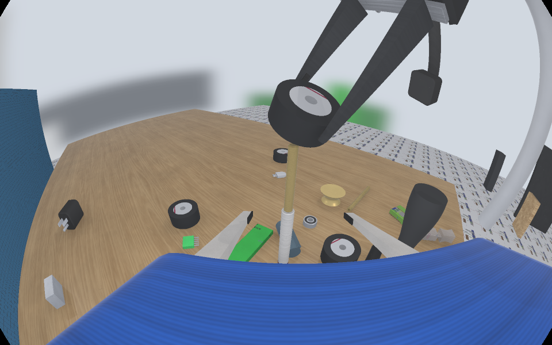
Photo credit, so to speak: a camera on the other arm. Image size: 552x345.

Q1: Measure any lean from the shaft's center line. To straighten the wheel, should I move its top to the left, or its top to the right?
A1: Top to the left
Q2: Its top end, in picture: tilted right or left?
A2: right
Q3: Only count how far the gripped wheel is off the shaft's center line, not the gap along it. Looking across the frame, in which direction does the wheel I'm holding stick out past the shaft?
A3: To the right.
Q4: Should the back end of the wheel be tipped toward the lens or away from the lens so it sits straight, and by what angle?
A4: Away from the lens, 28.2°
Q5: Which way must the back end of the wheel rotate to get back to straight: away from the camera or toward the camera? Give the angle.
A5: Away from the camera, 28.2°
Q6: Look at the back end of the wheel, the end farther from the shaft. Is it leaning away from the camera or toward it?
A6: Toward it
